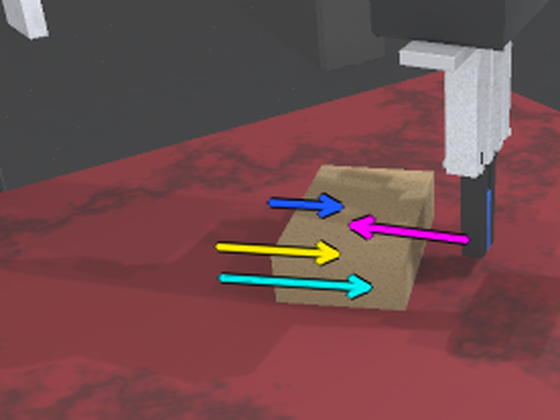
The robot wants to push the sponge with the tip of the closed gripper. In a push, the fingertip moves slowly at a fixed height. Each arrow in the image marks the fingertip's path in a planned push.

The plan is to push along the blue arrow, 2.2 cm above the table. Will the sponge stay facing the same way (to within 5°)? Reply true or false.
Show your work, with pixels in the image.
The push goes from (271, 202) to (338, 206).
In the image, it goes mostly right.
The center of mass is at (360, 232). Projected to the push's height, it's at (359, 218).
The push's line passes above the center of mass.
Pushing right, above the center of mass, turns it clockwise.
Answer: false
